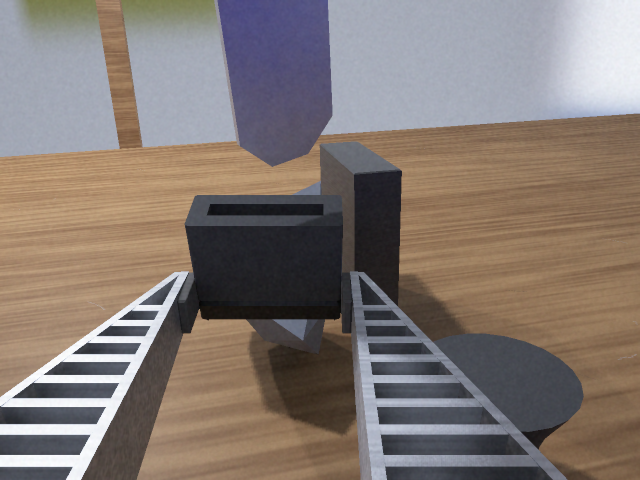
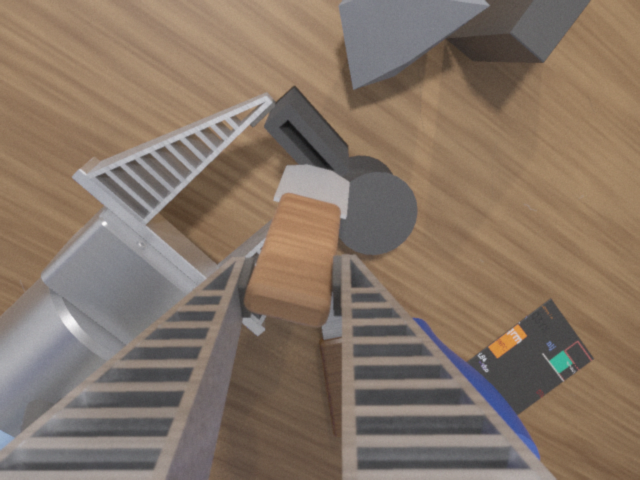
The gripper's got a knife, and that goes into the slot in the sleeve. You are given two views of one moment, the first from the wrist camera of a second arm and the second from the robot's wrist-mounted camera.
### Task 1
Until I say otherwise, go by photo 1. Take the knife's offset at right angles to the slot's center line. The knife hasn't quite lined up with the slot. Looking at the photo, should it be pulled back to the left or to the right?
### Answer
It should be pulled back to the left.
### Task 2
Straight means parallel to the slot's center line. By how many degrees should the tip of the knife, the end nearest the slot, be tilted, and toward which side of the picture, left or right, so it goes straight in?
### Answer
3° to the left
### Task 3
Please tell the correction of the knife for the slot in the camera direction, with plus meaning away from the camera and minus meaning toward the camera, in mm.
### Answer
-1 mm
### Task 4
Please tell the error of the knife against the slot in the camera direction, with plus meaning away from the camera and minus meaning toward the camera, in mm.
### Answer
+1 mm
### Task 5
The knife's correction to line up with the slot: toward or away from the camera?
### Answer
Toward
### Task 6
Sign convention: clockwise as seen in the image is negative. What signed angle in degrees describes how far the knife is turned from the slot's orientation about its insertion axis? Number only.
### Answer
35
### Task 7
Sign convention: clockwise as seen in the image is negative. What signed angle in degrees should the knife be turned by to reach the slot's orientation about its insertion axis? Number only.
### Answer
-35
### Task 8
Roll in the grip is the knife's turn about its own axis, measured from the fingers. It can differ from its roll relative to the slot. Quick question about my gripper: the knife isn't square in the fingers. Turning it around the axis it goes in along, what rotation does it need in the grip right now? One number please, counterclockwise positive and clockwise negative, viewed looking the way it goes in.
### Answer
16°
